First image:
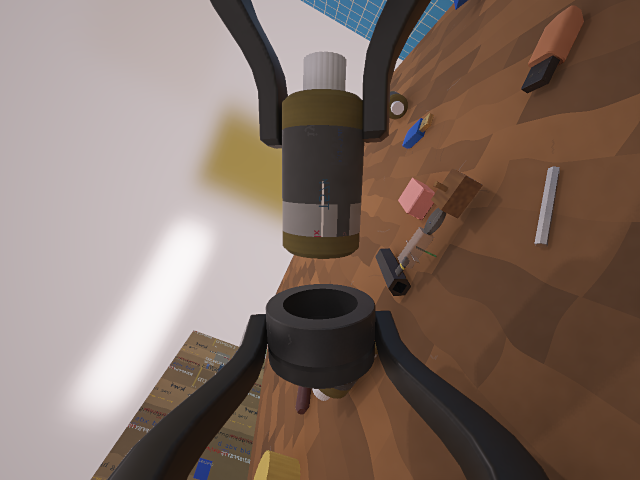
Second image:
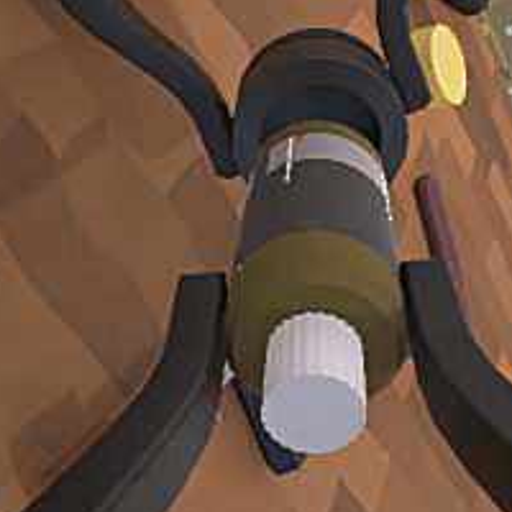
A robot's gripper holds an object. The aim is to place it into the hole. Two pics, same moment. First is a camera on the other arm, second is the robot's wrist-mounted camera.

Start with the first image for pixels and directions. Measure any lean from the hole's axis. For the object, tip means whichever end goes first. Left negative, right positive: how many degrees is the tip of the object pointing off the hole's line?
-3°

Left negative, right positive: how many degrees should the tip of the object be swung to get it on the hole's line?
3°

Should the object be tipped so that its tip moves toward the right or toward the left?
Its tip should move toward the right.

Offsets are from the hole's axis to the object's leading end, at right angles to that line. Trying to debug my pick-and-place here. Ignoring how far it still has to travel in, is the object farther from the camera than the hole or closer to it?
Closer

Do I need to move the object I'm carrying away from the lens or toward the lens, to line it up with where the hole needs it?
I need to move it away from the lens.

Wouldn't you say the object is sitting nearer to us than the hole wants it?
Yes

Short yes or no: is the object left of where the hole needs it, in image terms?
No

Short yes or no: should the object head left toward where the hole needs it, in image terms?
Yes
